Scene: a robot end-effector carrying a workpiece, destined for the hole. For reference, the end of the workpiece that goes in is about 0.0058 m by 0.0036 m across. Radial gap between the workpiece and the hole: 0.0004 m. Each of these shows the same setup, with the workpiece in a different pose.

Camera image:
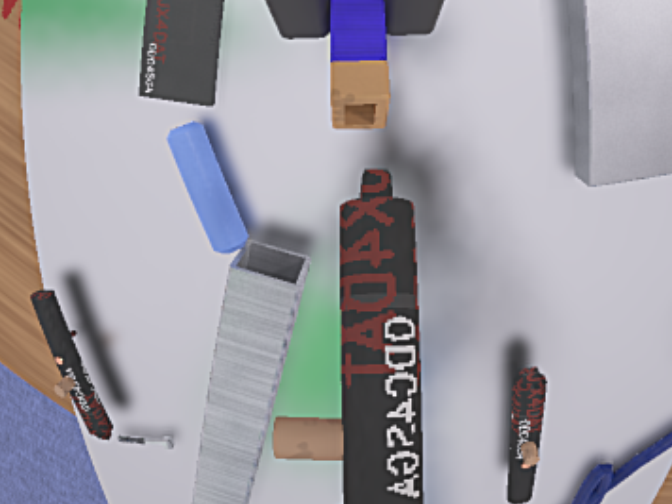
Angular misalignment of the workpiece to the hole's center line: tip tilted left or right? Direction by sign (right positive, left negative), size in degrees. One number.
1
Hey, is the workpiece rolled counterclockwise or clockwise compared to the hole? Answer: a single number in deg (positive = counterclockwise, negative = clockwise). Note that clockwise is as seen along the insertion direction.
-1
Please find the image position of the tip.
(374, 175)

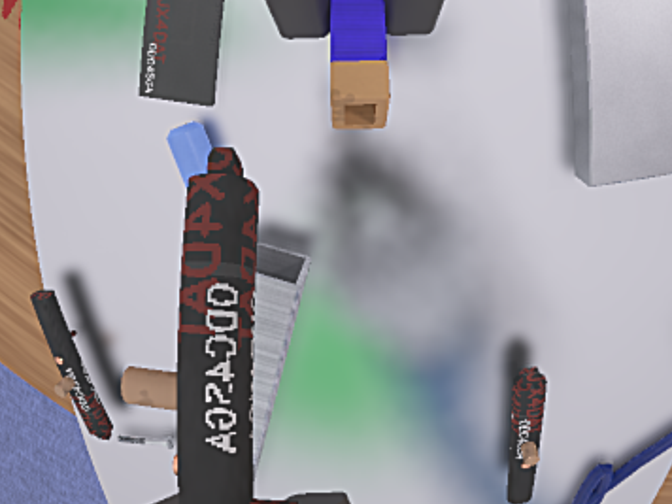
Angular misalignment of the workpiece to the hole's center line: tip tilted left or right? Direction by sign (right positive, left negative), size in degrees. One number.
0
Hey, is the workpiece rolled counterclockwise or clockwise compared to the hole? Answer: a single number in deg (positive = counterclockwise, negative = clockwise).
1
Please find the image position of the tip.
(227, 154)

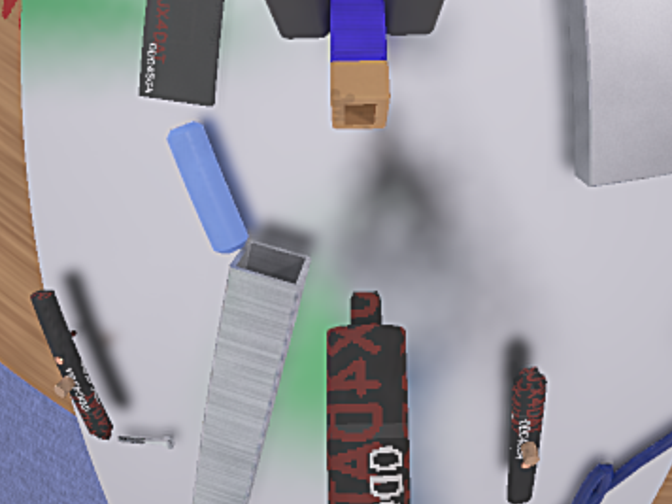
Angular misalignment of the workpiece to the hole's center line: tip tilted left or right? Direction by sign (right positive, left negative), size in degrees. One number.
1
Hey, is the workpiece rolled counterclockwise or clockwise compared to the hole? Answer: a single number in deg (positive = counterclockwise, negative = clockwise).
3
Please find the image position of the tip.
(365, 296)

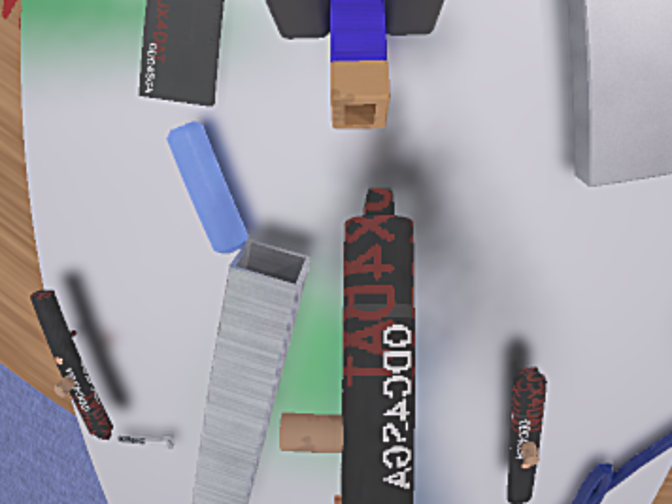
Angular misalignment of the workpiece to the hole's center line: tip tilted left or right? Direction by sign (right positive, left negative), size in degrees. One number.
2
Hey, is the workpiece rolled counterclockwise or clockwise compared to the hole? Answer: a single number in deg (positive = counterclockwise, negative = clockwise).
-2
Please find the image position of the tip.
(378, 193)

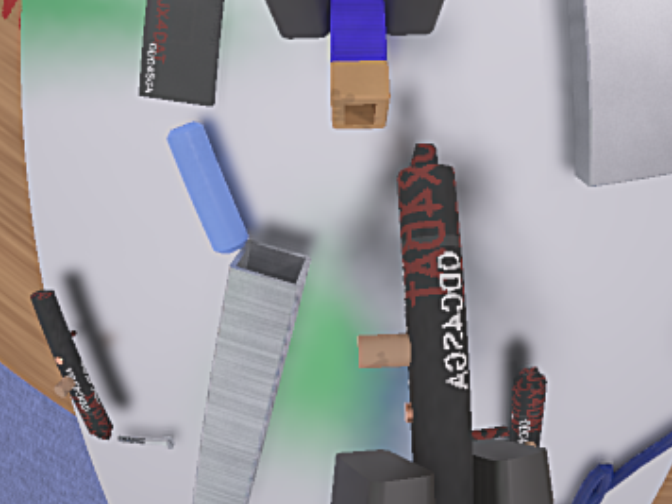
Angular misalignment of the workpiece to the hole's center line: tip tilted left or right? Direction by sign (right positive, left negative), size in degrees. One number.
0
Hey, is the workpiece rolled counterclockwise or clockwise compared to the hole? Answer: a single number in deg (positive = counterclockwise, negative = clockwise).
1
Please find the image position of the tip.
(422, 148)

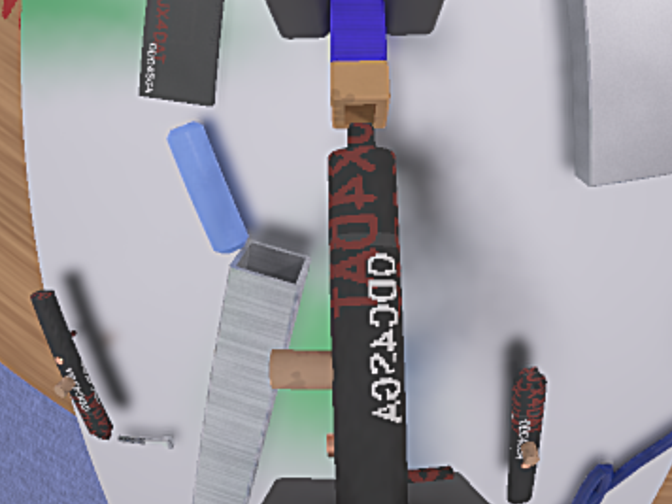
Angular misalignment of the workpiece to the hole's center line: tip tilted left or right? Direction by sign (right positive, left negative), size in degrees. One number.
0
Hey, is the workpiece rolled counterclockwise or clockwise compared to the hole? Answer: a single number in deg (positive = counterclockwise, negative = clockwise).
0
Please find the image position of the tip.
(360, 129)
